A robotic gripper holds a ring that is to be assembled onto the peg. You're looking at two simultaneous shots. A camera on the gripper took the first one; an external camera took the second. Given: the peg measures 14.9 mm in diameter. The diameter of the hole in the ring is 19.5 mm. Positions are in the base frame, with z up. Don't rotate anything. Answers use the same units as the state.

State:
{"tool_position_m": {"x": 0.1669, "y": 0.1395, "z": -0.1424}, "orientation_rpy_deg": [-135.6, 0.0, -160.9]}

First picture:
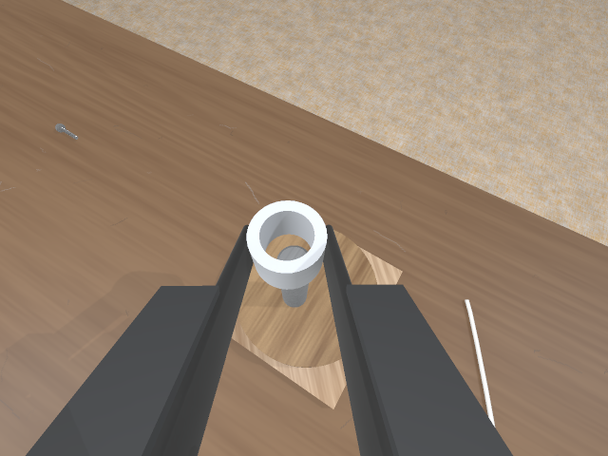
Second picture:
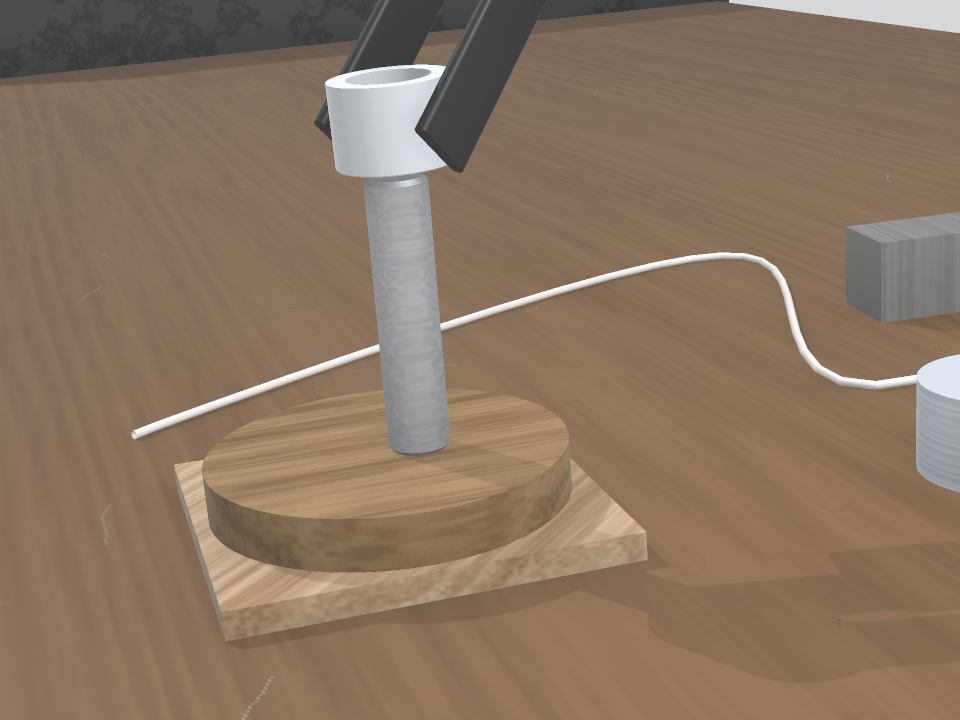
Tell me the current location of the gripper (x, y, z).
{"x": 0.1669, "y": 0.1395, "z": -0.1424}
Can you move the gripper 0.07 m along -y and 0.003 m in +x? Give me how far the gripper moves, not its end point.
{"x": 0.0030, "y": -0.0700, "z": 0.0000}
